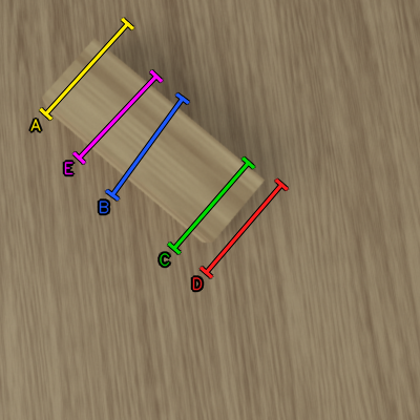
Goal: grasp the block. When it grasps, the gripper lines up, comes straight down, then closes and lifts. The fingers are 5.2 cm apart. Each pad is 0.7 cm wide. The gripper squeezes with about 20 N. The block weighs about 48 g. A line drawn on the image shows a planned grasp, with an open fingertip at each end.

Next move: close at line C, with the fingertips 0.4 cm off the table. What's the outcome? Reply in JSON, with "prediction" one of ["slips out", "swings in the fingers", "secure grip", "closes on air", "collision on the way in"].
{"prediction": "secure grip"}
